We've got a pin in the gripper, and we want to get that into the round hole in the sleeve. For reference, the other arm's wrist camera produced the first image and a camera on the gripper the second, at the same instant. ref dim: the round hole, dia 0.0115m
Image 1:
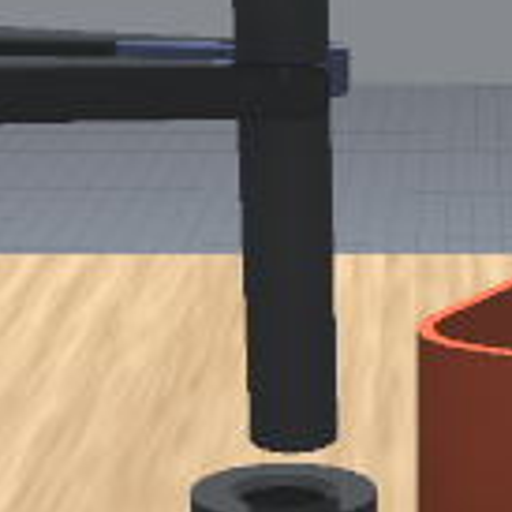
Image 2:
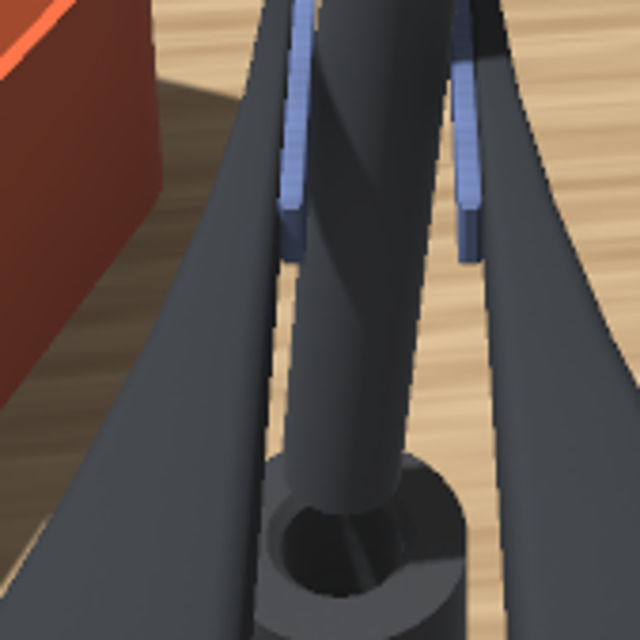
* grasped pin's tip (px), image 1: (293, 436)
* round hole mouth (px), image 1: (283, 490)
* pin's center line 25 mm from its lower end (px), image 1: (287, 244)
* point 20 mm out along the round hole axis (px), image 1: (280, 336)
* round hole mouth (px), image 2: (341, 536)
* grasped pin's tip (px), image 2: (341, 466)
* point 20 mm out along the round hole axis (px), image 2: (336, 371)
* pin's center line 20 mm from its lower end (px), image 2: (358, 297)
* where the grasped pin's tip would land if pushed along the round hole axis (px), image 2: (342, 523)
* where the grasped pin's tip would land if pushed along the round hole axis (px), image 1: (294, 490)
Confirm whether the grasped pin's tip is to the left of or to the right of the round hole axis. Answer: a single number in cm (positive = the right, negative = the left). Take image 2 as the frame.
0.02
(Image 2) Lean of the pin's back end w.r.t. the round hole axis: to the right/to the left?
right
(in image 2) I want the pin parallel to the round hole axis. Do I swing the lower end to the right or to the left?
right
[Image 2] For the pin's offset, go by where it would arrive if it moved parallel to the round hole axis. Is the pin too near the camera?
No
